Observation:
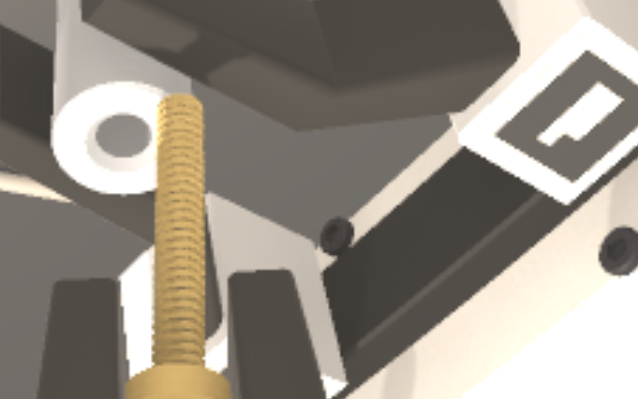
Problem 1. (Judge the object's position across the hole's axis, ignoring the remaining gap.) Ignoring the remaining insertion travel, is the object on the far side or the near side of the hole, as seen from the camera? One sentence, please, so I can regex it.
It is on the near side.
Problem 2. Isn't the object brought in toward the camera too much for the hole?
Yes
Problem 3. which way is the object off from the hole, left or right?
right
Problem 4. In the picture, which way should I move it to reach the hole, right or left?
left
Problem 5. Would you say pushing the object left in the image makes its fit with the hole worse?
No
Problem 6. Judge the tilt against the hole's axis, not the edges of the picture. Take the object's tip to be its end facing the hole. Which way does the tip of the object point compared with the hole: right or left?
Right
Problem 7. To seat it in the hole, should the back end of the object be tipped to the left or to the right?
right
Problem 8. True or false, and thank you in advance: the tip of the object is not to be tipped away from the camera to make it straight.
False
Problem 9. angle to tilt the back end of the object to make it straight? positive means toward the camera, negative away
+9°
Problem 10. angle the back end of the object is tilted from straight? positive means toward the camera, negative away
-9°
